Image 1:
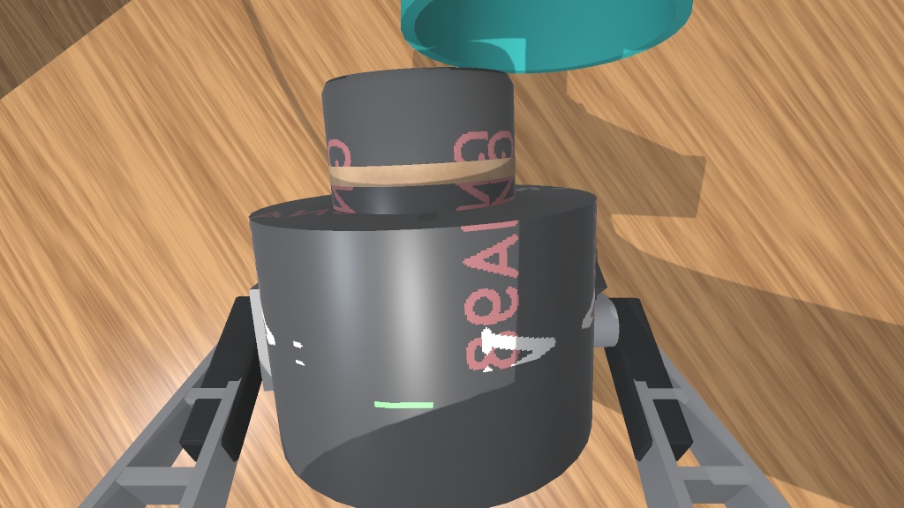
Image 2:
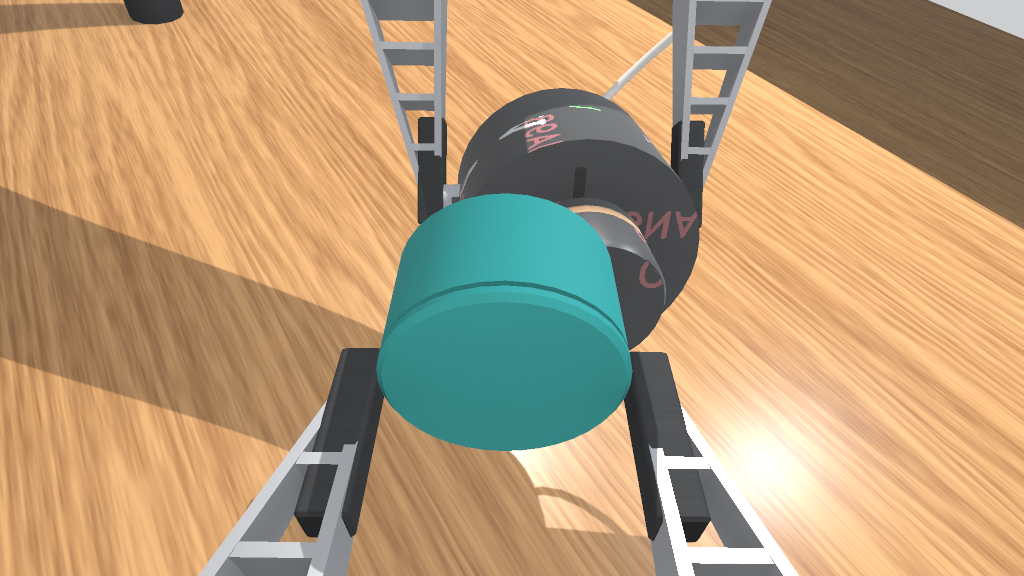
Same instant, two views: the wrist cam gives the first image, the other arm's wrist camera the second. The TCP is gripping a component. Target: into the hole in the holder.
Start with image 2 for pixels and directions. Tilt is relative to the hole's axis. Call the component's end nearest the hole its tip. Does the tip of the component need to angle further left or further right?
Further left

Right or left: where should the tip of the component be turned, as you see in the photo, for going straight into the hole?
left

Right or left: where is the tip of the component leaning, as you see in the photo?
right

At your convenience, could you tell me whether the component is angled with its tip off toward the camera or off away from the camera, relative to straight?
Toward

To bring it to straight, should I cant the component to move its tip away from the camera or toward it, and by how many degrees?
Tip away from the camera, 9°

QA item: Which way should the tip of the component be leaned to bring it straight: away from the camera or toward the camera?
The tip should be leaned 9° away from the camera.

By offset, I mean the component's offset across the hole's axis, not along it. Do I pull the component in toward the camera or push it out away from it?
Pull it in toward the camera, 13.0 mm.

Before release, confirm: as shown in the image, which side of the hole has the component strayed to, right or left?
Right

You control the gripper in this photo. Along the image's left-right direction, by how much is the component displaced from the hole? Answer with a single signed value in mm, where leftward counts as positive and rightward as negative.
-16.5 mm
